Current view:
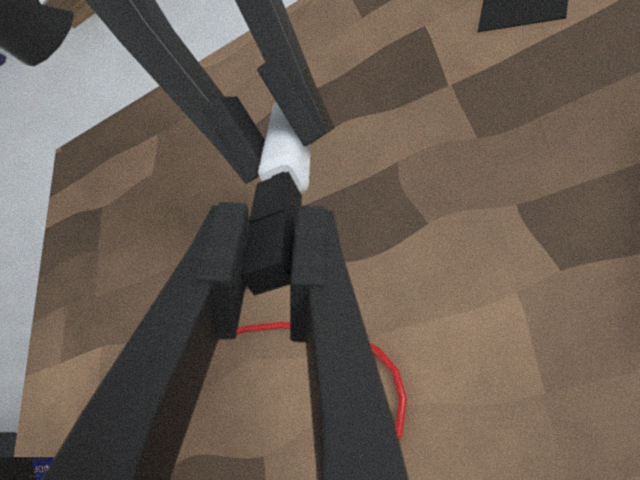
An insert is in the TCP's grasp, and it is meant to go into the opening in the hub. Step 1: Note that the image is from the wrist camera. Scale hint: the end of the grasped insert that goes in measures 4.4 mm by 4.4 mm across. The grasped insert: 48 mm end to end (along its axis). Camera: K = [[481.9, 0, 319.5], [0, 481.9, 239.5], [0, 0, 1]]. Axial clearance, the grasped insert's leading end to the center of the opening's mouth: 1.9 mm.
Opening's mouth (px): [280, 179]
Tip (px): [281, 179]
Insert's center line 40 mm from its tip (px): [269, 259]
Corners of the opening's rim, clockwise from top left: [271, 176], [284, 171], [290, 183], [277, 187]
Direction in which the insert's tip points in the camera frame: [0.01, -0.62, 0.78]

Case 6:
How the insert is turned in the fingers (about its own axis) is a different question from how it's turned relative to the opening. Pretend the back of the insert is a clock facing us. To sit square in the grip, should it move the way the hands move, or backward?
It should move the way the hands move, 26°.

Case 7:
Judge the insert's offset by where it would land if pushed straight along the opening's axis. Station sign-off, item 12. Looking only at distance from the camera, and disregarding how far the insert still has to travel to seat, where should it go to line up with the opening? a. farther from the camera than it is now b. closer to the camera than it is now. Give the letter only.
a

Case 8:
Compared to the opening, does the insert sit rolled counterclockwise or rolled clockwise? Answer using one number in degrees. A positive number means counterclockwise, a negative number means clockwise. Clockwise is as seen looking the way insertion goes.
0

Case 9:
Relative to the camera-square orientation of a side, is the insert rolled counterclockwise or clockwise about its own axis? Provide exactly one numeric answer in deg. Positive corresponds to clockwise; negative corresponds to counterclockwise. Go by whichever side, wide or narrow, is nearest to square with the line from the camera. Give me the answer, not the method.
-34
